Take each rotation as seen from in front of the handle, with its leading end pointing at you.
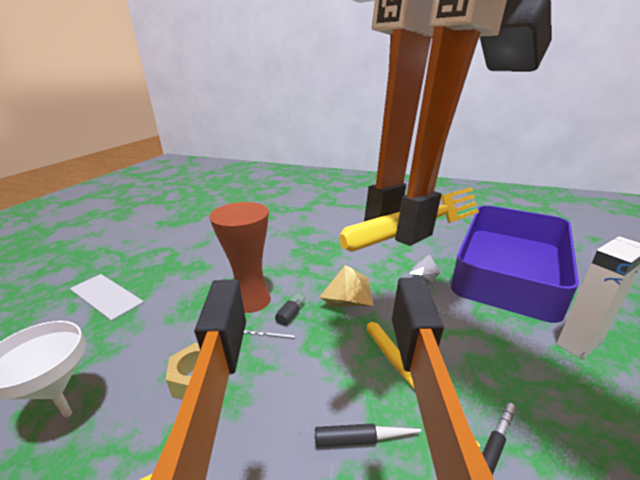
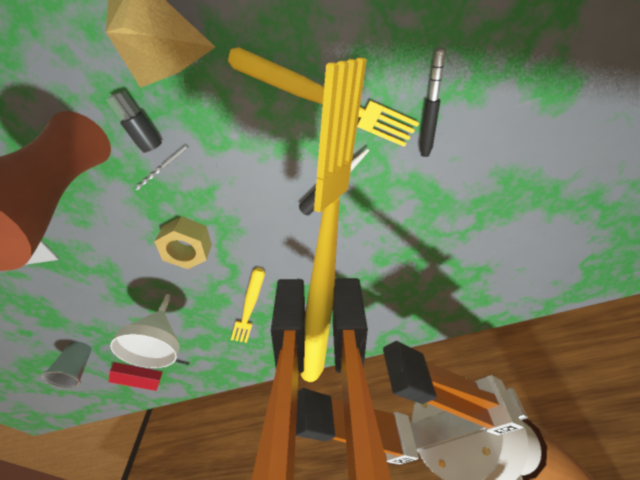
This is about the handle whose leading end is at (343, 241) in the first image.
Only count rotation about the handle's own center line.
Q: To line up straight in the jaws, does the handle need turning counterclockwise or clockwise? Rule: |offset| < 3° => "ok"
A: Clockwise

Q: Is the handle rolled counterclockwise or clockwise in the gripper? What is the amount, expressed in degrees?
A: 30° counterclockwise
